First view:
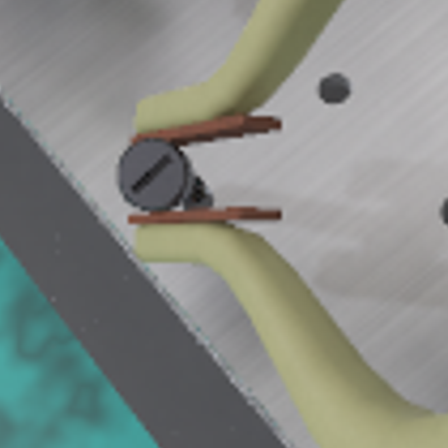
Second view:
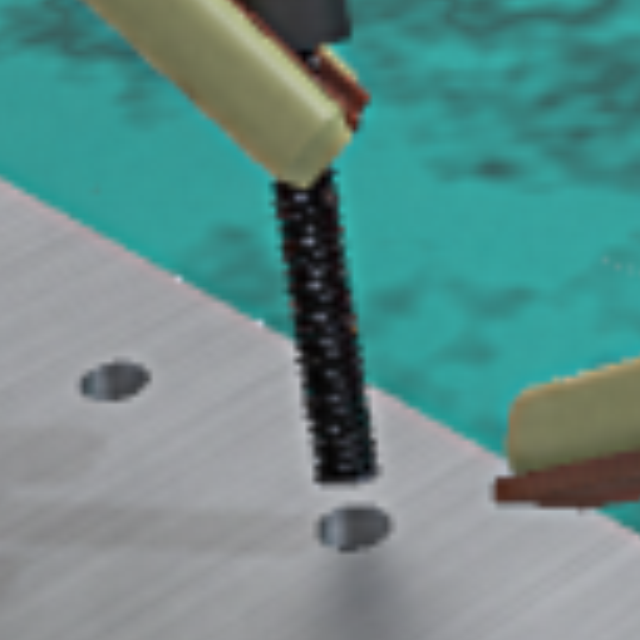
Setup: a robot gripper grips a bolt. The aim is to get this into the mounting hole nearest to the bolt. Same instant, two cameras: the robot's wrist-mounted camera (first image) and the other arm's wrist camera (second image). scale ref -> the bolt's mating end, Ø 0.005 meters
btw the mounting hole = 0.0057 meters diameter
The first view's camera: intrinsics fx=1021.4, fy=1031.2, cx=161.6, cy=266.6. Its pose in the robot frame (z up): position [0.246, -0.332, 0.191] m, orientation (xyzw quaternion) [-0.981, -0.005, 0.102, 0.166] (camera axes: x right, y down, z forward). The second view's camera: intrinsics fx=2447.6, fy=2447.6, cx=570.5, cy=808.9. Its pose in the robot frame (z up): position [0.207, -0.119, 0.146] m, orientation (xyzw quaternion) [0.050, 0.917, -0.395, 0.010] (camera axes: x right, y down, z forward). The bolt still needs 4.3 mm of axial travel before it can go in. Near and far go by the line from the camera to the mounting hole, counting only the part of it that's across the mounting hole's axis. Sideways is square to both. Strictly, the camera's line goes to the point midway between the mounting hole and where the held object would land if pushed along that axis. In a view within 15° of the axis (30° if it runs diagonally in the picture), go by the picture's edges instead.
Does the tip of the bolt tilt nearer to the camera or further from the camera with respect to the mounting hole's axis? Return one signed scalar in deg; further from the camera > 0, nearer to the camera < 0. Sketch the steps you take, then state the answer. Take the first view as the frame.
Tip at [192, 190]
30 mm back along its center line: [159, 177]
If it were straight, that would be at [154, 101]
The difference has a component of 64.6 px nearer to the camera
At about 6.65 px/mm, that's 64.6 / 6.65 = 9.7 mm
Its back end leans asin(9.7 / 30) = 19° that way, so its tip points further from the camera
=> 19
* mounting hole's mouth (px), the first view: [197, 199]
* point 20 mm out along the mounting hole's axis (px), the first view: [174, 147]
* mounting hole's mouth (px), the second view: [354, 527]
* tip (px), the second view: [347, 478]
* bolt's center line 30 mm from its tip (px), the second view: [284, 52]
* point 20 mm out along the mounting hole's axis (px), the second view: [319, 293]
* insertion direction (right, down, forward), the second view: [0.06, 0.72, 0.69]
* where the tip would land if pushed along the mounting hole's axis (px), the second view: [354, 526]
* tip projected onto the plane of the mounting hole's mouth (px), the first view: [197, 200]
